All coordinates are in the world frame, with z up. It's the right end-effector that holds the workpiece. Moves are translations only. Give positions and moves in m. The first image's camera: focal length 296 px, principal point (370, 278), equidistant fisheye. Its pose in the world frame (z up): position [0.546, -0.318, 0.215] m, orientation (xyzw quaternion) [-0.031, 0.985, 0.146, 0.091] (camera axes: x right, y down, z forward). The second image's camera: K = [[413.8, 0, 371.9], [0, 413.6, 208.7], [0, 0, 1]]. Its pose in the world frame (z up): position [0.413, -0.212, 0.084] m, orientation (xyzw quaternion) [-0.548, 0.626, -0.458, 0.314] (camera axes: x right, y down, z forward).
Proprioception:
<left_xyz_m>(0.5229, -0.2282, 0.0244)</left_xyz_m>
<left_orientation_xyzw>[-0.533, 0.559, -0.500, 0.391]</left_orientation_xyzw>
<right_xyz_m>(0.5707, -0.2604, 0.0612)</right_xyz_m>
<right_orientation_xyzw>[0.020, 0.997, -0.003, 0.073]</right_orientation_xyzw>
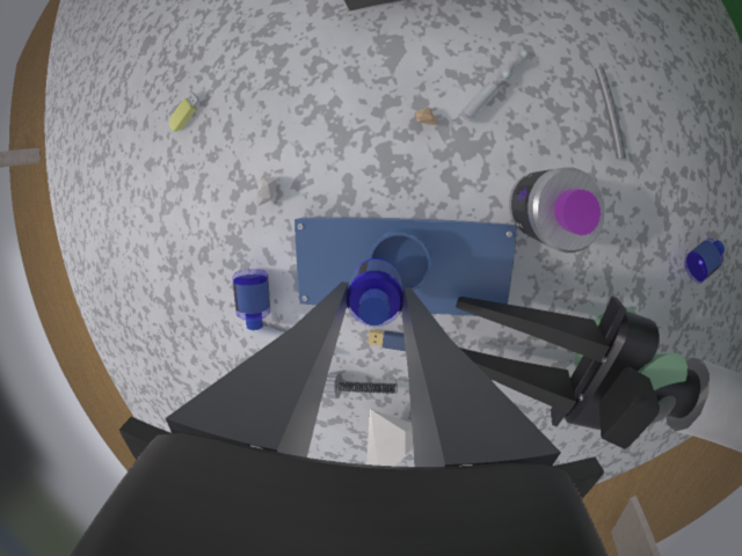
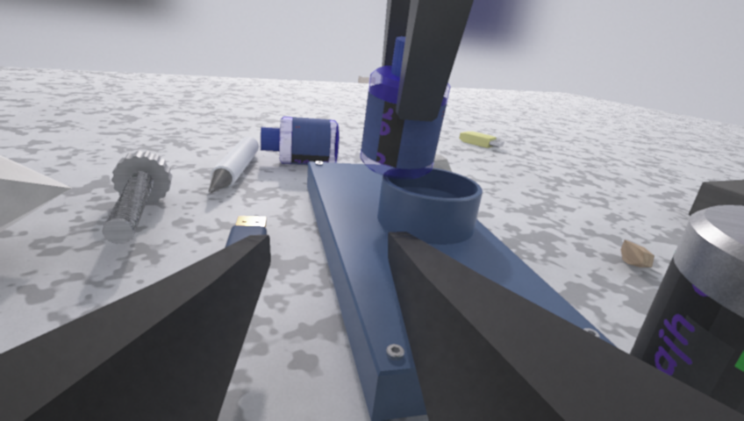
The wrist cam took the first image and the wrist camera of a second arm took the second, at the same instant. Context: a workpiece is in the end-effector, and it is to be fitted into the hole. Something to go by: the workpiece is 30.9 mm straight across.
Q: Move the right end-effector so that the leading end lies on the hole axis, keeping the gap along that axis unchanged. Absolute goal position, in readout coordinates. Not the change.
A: (0.5569, -0.2723, 0.0612)

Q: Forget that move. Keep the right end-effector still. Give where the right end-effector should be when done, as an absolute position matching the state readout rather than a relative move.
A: (0.5707, -0.2604, 0.0612)
